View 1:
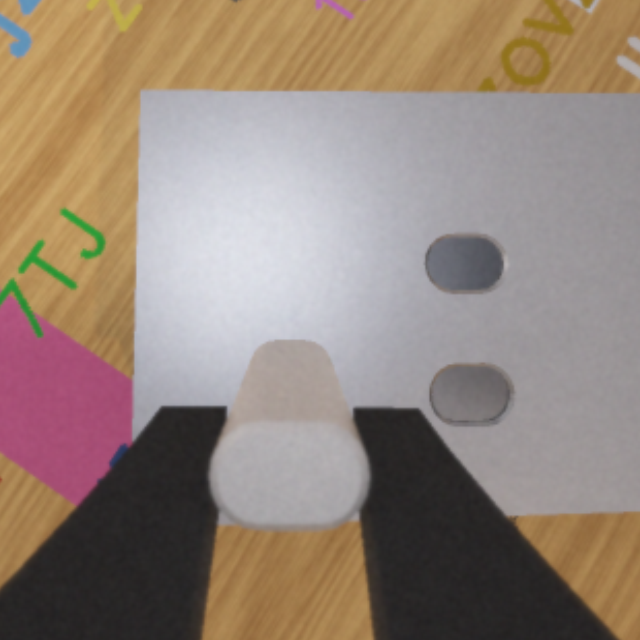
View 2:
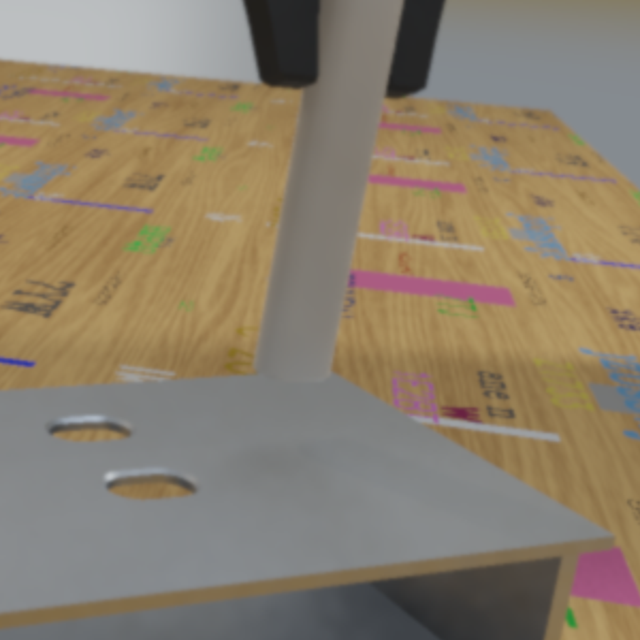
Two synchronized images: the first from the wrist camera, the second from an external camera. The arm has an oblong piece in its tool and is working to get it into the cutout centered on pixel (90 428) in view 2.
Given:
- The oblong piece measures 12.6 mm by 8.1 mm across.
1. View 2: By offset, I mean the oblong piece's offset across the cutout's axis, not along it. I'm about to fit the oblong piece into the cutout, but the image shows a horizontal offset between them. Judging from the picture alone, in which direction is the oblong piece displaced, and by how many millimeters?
Right, 30 mm.

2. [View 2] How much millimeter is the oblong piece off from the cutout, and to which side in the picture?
30 mm to the right

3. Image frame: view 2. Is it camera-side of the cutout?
No.

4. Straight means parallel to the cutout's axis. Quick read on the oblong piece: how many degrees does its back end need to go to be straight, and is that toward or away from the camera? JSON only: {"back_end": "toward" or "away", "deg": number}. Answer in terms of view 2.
{"back_end": "toward", "deg": 2}

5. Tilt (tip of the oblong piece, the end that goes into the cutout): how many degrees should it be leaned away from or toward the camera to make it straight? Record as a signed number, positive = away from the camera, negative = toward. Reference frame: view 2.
2°

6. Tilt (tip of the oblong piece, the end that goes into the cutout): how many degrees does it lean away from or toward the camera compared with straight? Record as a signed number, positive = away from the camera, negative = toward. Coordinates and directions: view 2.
-2°

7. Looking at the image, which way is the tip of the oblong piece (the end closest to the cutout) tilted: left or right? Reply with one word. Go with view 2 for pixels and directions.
left

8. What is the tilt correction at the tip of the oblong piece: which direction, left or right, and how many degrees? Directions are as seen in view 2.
Right, 3°
